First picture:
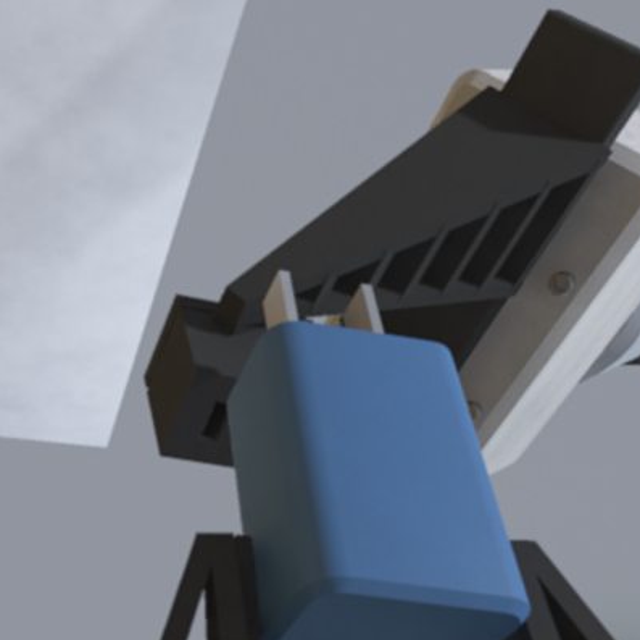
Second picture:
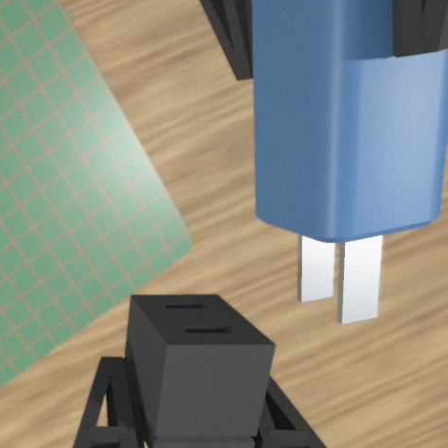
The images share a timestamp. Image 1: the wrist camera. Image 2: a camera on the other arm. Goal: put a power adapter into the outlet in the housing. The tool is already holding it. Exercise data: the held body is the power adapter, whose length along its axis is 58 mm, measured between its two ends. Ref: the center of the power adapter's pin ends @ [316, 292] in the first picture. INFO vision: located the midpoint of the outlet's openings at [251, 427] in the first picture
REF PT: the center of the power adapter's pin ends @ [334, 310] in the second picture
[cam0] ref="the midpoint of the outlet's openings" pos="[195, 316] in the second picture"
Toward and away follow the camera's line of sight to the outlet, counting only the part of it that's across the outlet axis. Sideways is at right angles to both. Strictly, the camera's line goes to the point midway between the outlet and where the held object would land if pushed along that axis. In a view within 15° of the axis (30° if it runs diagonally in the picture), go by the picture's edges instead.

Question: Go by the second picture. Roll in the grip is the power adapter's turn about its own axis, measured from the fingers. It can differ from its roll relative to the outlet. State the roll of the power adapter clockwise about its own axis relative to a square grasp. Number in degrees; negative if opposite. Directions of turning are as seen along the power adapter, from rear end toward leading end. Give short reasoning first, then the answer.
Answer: Across its leading end, its midline runs from [318, 313] to [350, 306]
Square in the fingers, that would run from [320, 314] to [348, 306]
So it's rolled about 10° clockwise
Answer: 10

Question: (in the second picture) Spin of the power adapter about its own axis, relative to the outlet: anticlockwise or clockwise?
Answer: Anticlockwise

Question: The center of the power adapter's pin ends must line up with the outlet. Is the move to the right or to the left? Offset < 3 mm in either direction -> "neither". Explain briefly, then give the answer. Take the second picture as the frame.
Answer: Leading end at [334, 310], outlet at [195, 316]
Gap along the axis ≈ 0.8 mm
Pushed straight in, it lands at [333, 314]
Its miss has a component of 135.2 px to the right
Scale that way ≈ 5.79 px/mm
Offset = 135.2 / 5.79 = 23.4 mm
Answer: Left

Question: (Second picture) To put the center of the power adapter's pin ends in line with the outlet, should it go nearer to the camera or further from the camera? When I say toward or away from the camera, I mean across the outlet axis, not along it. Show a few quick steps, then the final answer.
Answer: The second picture: leading end at [334, 310], outlet at [195, 316]
The first picture: leading end at [316, 292], outlet at [251, 427]
Let g be the gap along the axis, d the offset away from the second picture's camera, and s the offset to the right in the second picture
s ≈ 23.3 mm
In the second picture it looks 4.5 mm out along the axis: 0.94 g + 0.34 d - 0.04 s = 4.5
In the first picture it looks -16.2 mm out along the axis: 0.67 g - 0.67 d - 0.33 s = -16.2
Solving: g = 0.9 mm, d = 13.6 mm
Answer: Nearer

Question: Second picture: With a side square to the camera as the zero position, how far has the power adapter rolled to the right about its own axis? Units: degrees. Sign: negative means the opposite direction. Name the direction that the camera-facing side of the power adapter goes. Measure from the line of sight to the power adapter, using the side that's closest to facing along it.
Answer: 33

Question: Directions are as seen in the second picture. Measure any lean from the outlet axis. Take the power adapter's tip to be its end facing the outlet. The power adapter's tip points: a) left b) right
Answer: b

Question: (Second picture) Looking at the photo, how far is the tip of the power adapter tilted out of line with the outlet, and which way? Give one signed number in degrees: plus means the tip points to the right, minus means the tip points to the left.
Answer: 10°

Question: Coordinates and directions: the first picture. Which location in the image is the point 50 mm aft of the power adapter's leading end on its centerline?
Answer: [376, 579]

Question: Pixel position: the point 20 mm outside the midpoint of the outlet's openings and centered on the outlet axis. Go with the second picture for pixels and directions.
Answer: [211, 211]

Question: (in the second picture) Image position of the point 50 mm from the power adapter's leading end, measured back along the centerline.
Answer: [344, 19]

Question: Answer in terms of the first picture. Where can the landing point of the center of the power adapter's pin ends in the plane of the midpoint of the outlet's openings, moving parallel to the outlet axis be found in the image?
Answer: [314, 289]

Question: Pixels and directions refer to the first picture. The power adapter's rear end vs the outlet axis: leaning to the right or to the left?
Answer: Left
